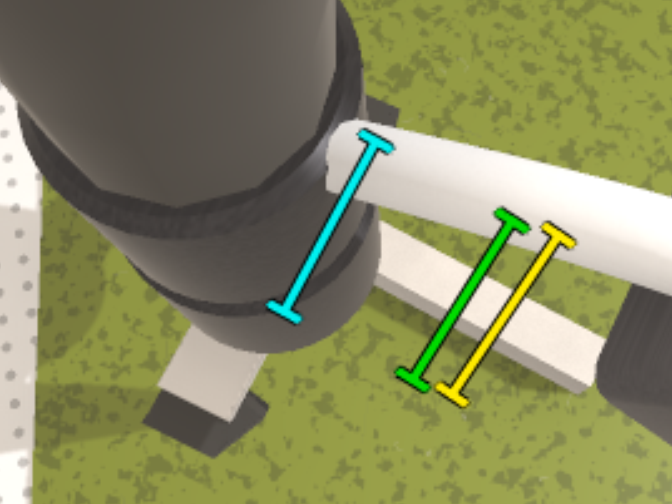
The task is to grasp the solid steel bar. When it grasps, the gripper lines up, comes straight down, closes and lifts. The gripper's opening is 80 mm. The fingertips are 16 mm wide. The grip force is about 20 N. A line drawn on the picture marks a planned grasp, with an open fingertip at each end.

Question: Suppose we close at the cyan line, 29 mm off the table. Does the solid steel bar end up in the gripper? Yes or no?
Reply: No
